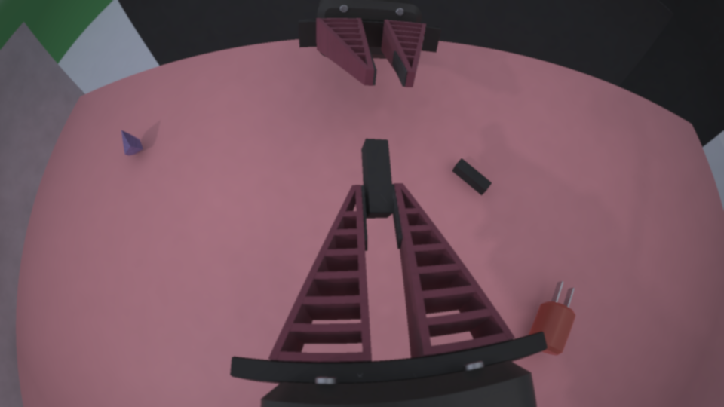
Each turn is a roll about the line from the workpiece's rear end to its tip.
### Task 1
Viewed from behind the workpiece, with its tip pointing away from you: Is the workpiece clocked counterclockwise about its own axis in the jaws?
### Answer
no
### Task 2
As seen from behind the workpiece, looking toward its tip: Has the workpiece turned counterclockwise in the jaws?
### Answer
no
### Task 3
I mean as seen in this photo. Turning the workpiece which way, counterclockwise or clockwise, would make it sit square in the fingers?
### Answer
counterclockwise
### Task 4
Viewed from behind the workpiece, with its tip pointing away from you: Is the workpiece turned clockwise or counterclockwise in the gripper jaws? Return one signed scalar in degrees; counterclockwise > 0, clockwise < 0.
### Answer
-10
